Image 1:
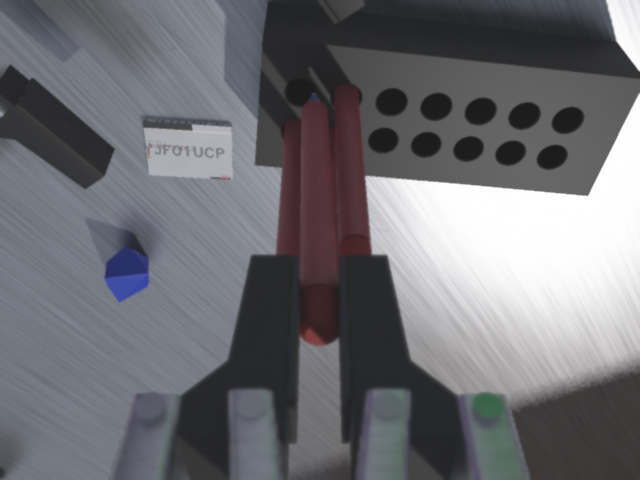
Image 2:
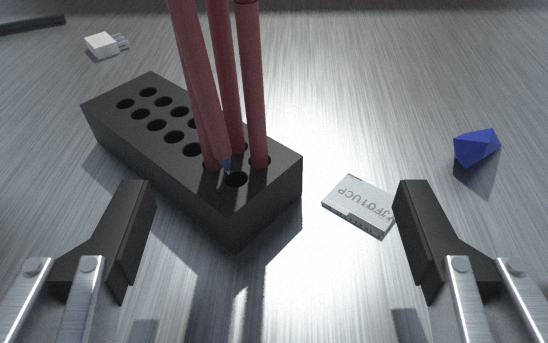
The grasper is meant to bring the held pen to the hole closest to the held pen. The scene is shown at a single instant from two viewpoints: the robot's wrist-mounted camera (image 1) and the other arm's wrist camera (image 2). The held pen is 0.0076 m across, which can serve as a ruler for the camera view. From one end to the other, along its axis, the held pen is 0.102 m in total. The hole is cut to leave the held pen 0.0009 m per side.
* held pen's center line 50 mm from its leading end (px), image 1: x=316, y=181
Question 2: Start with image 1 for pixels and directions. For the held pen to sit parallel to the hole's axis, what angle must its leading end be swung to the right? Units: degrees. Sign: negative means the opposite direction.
1
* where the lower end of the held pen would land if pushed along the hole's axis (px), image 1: x=313, y=93
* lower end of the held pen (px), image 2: x=228, y=174
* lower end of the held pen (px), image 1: x=313, y=93
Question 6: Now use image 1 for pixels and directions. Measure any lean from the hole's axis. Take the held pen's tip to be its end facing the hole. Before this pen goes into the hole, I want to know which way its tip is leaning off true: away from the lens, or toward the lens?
Away from the lens
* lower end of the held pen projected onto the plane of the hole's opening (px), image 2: x=228, y=174
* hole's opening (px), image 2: x=236, y=178
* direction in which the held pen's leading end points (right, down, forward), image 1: [-0.02, -0.61, 0.79]
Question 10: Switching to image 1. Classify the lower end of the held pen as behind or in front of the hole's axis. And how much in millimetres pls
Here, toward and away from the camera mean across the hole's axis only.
behind, 0.1 mm
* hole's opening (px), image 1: x=300, y=93
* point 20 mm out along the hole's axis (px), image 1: x=299, y=128
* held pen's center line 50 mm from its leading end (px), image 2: x=199, y=71
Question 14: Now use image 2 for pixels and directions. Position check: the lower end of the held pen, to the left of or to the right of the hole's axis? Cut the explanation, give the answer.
left
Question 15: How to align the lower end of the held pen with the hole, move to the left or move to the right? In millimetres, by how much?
right, 2.7 mm
